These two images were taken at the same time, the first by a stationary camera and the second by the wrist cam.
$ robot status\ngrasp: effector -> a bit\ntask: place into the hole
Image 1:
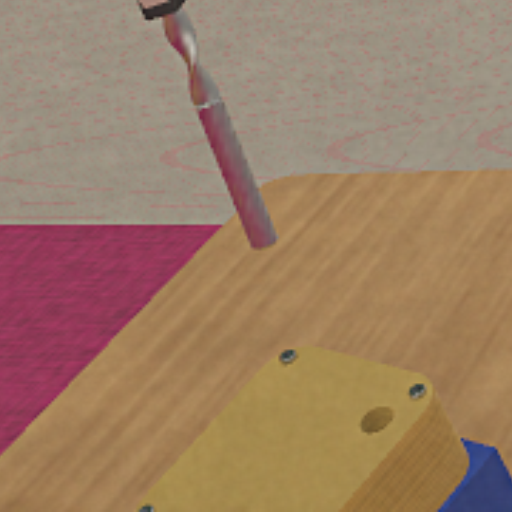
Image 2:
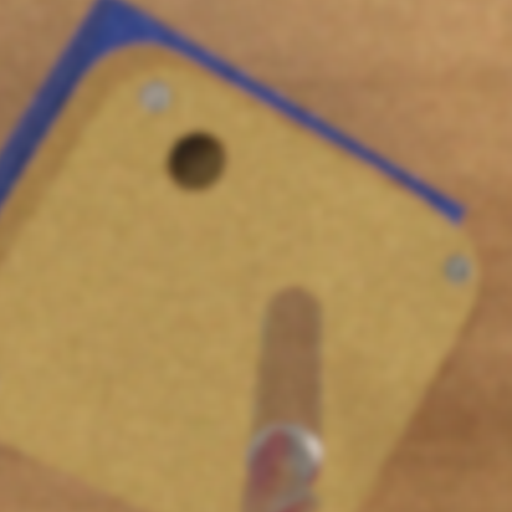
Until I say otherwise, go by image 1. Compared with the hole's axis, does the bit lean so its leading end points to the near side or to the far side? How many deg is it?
Near side, 14°

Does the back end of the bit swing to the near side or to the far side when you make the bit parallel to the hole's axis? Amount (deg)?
Near side, 14°

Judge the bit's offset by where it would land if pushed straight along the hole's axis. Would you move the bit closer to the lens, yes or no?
Yes

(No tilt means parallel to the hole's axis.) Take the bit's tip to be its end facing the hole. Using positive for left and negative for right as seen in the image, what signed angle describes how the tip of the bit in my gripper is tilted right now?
6°

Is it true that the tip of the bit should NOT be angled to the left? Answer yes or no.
yes
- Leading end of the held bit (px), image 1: (265, 244)
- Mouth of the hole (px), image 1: (377, 419)
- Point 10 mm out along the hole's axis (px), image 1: (359, 387)
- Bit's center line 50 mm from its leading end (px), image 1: (182, 38)
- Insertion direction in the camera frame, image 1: [0.38, 0.82, 0.44]
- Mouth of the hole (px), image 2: (197, 161)
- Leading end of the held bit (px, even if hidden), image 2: (293, 314)
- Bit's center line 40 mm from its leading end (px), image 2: (281, 491)
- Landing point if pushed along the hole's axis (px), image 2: (198, 188)
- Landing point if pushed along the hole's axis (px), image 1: (361, 423)

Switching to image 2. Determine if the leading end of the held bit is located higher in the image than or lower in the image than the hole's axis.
Lower

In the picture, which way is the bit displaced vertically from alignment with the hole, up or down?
Down
